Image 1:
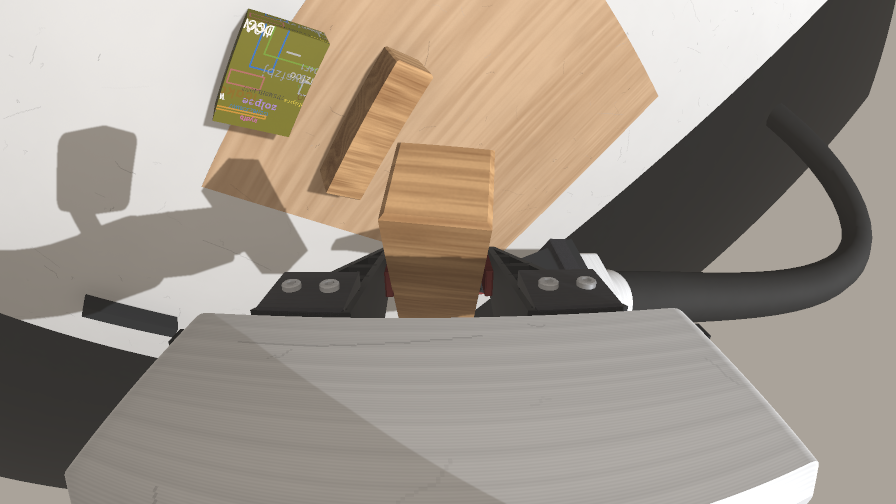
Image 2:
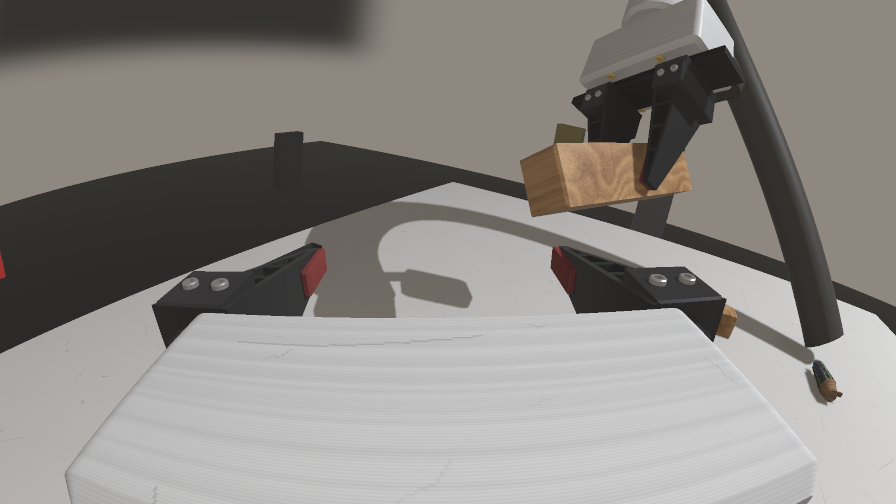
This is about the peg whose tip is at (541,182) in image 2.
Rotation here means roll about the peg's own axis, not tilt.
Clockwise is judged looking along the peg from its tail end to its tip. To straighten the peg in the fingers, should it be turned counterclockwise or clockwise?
counterclockwise
